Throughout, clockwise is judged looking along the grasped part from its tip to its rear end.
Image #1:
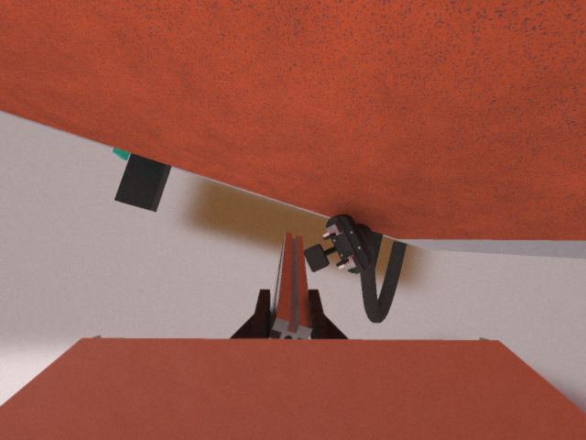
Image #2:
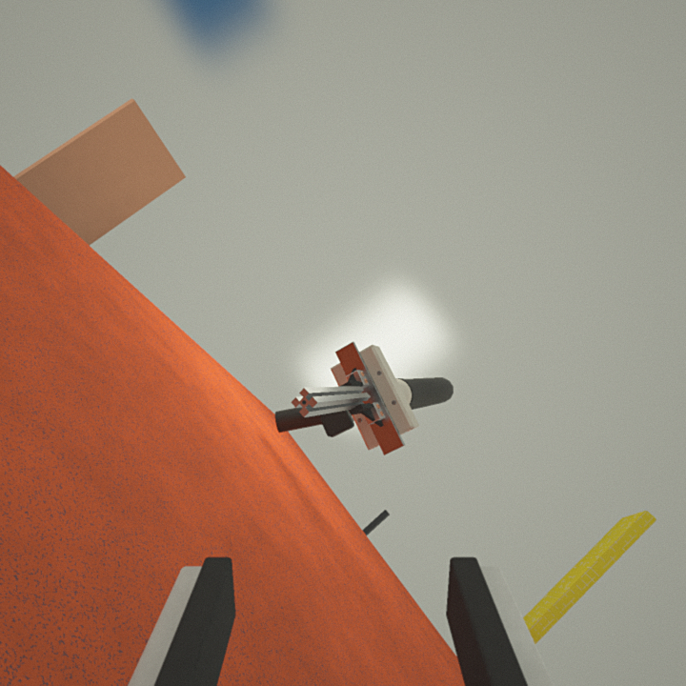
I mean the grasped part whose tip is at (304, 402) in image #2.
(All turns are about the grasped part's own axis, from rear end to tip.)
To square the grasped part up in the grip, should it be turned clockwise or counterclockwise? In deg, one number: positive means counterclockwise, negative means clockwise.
-19
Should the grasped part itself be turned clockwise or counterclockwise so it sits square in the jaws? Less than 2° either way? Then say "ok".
clockwise
